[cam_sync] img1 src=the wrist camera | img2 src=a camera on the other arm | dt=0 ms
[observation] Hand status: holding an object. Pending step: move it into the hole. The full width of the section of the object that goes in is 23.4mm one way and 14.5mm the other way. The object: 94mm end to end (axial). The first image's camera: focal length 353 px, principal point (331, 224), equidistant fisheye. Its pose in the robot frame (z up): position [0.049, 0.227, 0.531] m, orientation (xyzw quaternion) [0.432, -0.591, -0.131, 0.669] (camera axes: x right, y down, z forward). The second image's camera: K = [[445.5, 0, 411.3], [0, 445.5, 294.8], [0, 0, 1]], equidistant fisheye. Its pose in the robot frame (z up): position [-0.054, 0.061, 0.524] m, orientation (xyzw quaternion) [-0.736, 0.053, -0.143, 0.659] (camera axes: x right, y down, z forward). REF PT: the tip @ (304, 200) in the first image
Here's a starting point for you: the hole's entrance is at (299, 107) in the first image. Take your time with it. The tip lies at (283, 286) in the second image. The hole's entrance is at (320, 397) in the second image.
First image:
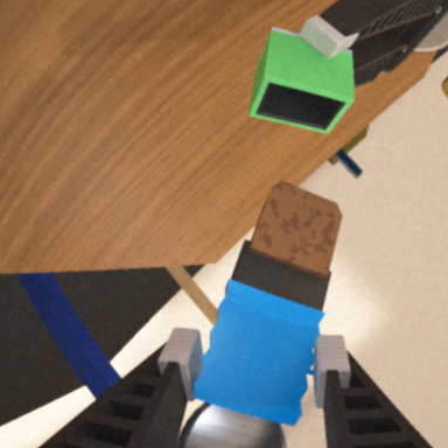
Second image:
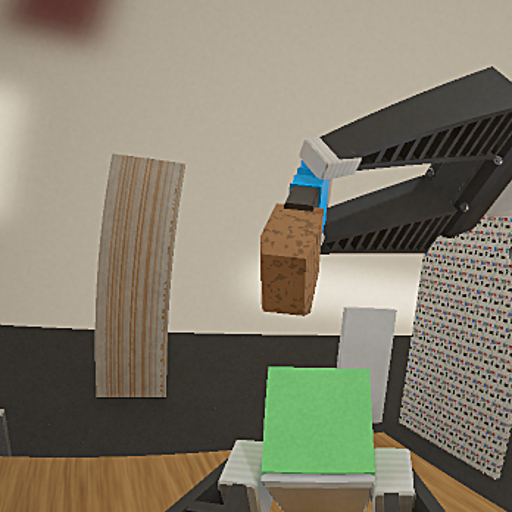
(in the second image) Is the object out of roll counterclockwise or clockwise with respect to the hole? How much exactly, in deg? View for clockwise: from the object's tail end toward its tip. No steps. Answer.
Counterclockwise, 3 degrees
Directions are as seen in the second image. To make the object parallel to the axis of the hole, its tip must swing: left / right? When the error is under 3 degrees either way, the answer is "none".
Right
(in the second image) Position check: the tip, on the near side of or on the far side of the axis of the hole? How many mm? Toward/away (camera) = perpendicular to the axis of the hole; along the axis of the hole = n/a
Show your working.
The second image: tip at (283, 286), hole at (320, 397)
The first image: tip at (304, 200), hole at (299, 107)
Let g be the gap along the axis, d the offset away from the second image's camera, and s the offset to the right in the second image
s ≈ -11.2 mm
In the second image it looks 28.6 mm out along the axis: 0.91 g - 0.42 d - 0.02 s = 28.6
In the first image it looks 3.2 mm across the axis (right is positive): -0.98 d + 0.21 s = 3.2
Solving: g = 28.6 mm, d = -5.7 mm
Answer: Near side, 5.7 mm
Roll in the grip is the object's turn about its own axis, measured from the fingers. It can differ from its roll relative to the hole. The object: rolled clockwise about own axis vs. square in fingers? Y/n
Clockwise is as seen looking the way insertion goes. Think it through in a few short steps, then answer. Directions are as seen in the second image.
Across its tip, its midline runs from (261, 283) to (304, 288)
Square in the fingers, that would run from (262, 279) to (303, 293)
So it's rolled about 16° clockwise
Answer: Yes
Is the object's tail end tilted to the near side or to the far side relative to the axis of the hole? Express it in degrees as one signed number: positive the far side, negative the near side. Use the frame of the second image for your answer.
15
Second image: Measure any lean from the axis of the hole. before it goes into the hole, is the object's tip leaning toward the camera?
yes
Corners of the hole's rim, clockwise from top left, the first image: (270, 84), (342, 103), (324, 128), (258, 113)
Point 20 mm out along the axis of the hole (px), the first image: (296, 158)
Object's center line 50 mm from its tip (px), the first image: (259, 350)
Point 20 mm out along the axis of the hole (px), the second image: (322, 328)
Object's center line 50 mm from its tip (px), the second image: (309, 205)
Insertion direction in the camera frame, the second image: [0.09, 0.79, -0.61]
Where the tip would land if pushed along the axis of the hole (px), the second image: (274, 383)
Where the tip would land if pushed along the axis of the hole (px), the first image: (306, 129)
